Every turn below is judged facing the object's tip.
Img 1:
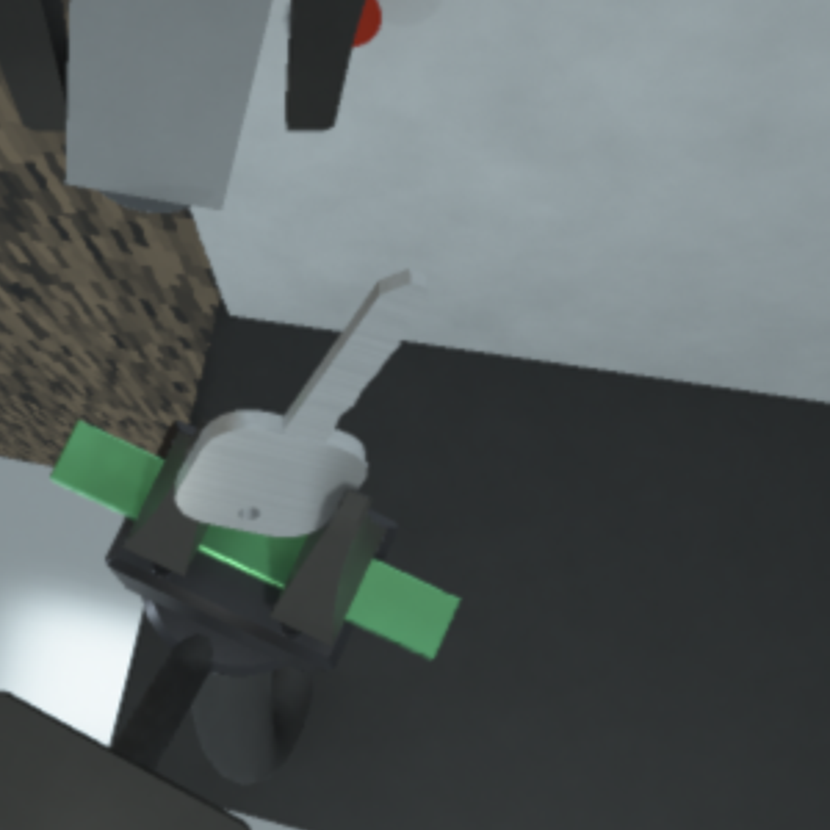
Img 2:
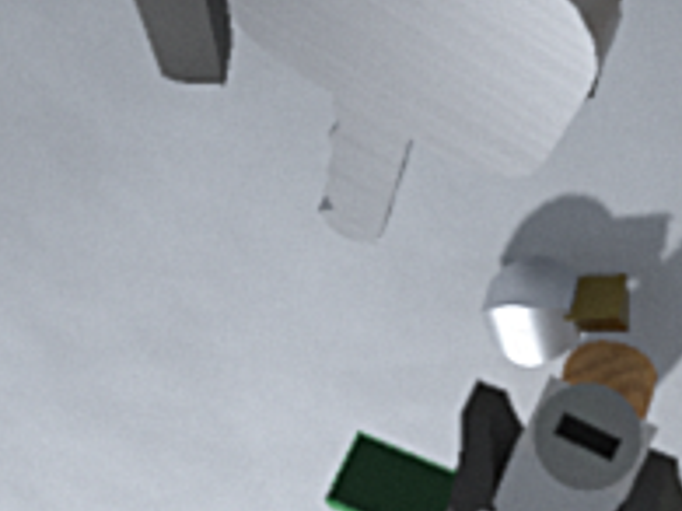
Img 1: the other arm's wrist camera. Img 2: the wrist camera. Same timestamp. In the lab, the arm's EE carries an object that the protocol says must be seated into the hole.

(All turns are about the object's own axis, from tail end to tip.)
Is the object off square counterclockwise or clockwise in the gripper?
counterclockwise
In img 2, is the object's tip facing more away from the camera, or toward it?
away
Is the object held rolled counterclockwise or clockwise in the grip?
counterclockwise
